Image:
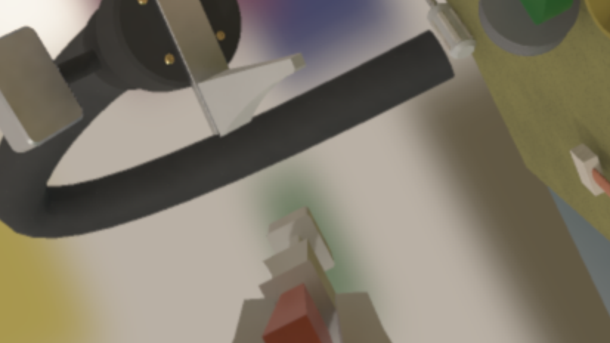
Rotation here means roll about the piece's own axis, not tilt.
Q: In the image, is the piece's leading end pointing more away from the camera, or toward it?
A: away

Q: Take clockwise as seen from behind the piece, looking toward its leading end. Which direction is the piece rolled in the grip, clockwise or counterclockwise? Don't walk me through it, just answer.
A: counterclockwise
